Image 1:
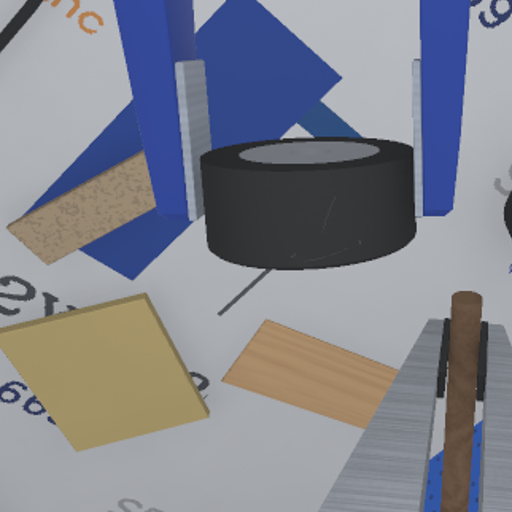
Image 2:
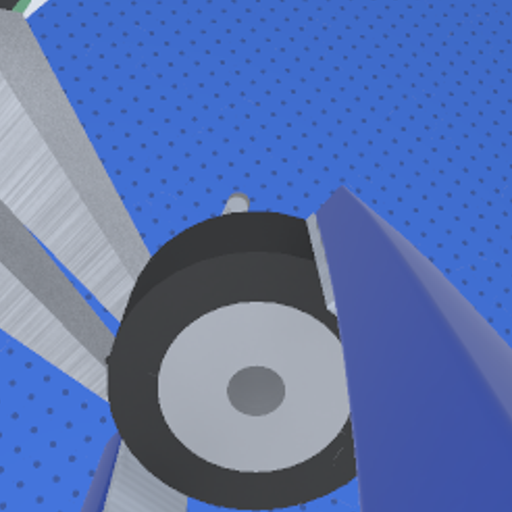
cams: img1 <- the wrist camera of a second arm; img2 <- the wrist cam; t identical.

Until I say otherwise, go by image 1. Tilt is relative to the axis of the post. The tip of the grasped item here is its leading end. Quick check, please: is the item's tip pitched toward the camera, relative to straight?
Yes

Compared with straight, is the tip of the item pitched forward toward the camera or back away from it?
The tip is pitched forward toward the camera.

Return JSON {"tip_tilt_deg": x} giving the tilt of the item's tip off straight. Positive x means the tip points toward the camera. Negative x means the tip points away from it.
{"tip_tilt_deg": 5.4}

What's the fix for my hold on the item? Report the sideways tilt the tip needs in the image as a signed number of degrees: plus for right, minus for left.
-2.7°

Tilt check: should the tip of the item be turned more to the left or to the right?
left

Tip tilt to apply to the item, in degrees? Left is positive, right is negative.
+2.7°

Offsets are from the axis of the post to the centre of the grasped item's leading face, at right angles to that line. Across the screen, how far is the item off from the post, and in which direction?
33.1 mm to the left
